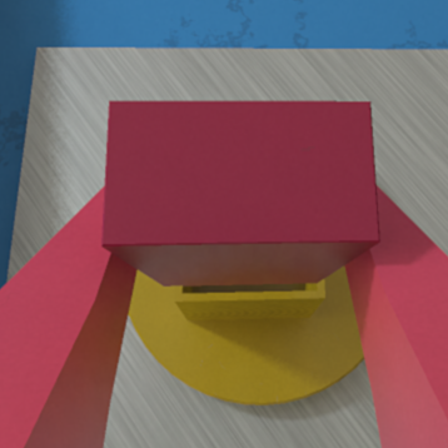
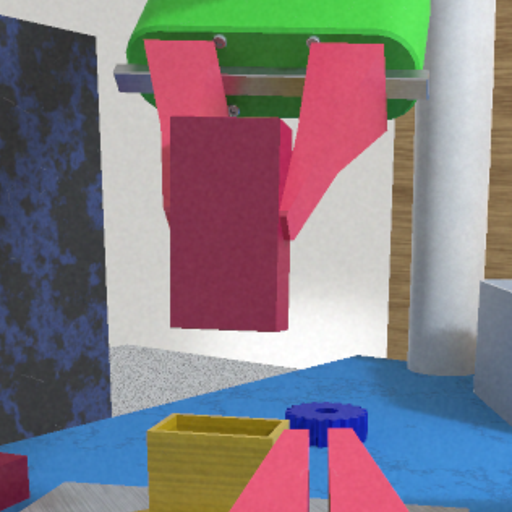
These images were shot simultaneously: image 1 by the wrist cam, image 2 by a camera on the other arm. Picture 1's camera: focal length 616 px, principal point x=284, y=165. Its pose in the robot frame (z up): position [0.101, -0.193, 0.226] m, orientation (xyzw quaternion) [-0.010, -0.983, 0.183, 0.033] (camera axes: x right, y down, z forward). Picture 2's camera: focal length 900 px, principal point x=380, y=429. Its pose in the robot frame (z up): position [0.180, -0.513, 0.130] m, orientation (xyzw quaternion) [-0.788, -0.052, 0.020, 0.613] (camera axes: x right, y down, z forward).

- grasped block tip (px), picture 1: x=241, y=242
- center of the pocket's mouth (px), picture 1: x=249, y=253
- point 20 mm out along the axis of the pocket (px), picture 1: x=250, y=235
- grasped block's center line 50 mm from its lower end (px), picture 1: x=242, y=195
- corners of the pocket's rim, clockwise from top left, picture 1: x=184, y=217, x=313, y=215, x=317, y=290, x=182, y=293
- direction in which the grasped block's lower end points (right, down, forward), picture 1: [-0.07, 0.26, 0.96]
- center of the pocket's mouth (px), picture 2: x=220, y=425
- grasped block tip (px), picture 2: x=230, y=329
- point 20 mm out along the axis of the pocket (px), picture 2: x=219, y=365
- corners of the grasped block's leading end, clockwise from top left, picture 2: x=169, y=328, x=188, y=326, x=288, y=330, x=276, y=332
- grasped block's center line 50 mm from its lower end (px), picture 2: x=232, y=171
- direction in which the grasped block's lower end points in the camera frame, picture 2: [-0.04, 0.99, 0.15]
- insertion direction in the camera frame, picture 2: [-0.03, 0.97, 0.25]
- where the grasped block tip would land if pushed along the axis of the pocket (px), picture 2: x=231, y=422
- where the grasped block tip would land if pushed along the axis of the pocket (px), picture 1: x=241, y=270

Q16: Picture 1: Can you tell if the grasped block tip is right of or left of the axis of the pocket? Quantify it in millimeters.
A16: left, 2.3 mm

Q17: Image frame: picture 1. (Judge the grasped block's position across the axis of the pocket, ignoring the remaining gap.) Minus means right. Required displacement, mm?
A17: -2.3 mm

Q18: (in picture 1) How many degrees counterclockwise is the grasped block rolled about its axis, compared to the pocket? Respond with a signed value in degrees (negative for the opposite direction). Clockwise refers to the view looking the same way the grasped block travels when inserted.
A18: 0.0

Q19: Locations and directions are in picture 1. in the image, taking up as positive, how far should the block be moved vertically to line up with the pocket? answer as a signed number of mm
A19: +4.8 mm

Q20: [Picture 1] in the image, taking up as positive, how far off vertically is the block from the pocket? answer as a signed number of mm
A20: -4.8 mm

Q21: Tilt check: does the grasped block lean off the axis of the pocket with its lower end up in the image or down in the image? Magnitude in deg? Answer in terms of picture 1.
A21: up, 5.8°

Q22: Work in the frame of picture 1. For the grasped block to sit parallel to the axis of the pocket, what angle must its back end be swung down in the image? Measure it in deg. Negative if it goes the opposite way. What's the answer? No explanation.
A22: -5.8
